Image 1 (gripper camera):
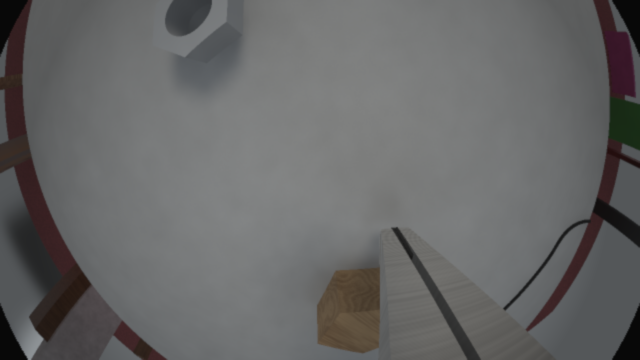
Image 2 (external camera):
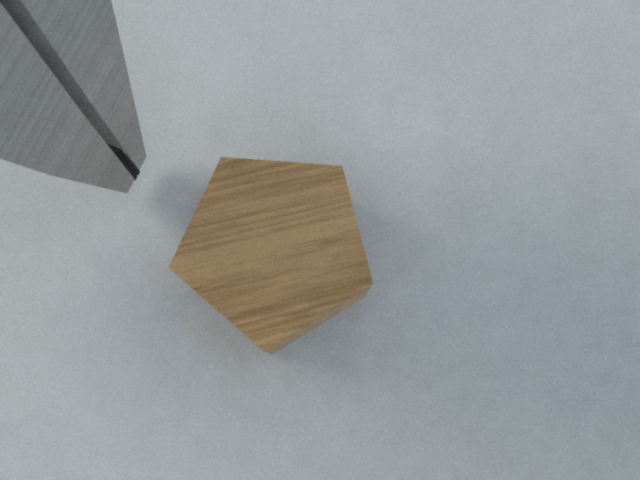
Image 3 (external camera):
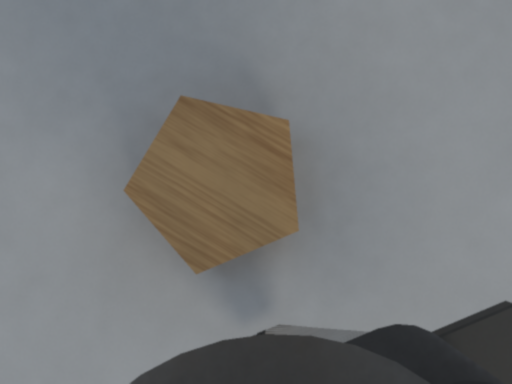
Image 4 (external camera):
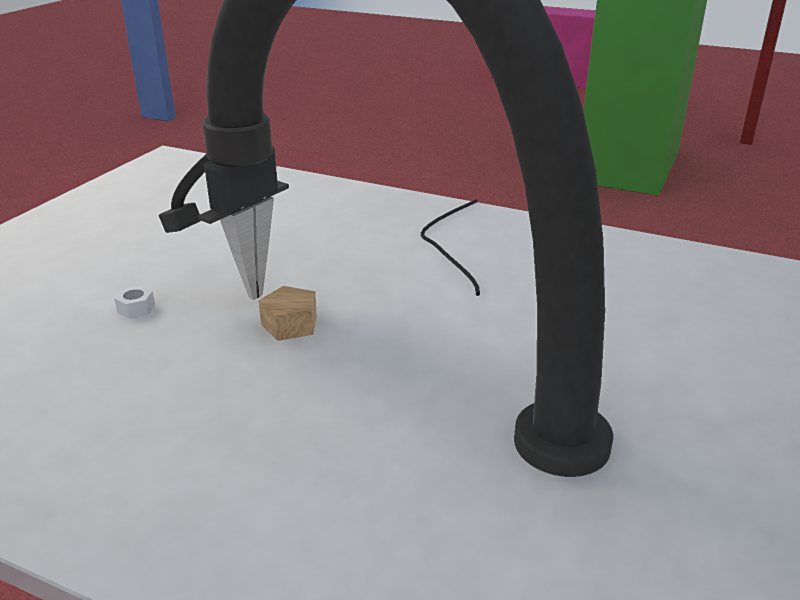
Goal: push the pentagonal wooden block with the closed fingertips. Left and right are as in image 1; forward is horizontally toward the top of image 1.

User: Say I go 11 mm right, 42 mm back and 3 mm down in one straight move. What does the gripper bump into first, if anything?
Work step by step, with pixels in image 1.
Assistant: Path of the gripper's tip: [393, 232] to [395, 280]
Height above the table: 11 mm to 8 mm
After 33 mm, a finger hits the pentagonal wooden block at [412, 304].
Answer: The pentagonal wooden block
